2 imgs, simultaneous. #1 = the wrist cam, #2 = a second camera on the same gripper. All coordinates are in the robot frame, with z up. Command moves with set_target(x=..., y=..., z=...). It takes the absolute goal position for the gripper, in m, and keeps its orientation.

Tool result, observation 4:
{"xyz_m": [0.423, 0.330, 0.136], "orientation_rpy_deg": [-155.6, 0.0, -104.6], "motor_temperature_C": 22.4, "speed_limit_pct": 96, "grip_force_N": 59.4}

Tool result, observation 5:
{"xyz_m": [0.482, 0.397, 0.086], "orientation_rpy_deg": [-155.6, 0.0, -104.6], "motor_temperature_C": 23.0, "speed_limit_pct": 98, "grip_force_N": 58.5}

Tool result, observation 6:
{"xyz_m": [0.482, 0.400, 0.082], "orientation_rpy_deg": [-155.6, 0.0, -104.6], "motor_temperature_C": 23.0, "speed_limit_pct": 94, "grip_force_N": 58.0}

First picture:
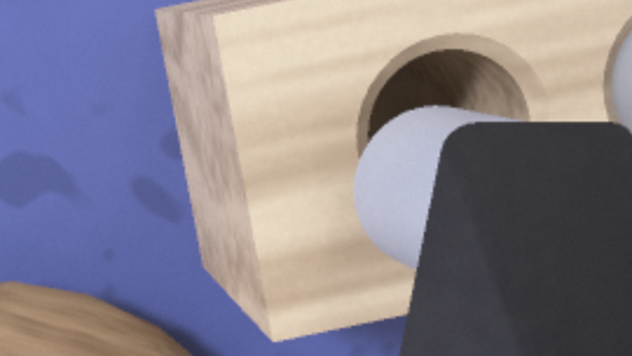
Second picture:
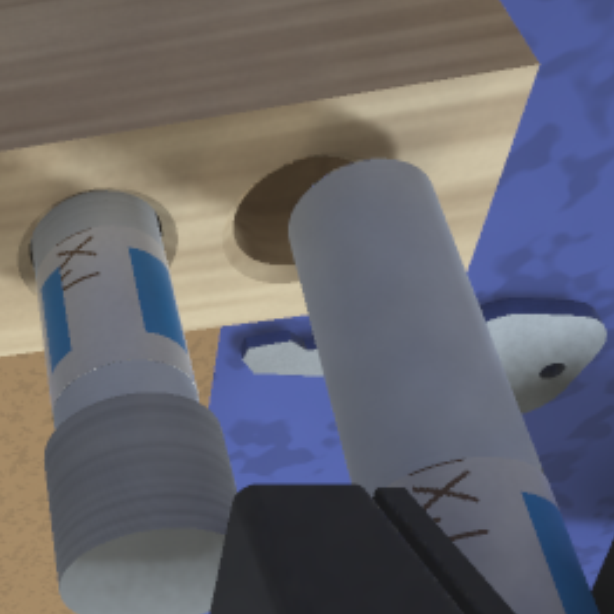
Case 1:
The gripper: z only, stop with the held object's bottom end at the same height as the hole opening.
set_target(x=0.482, y=0.400, z=0.079)
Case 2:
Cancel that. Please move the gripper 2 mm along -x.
set_target(x=0.480, y=0.400, z=0.082)
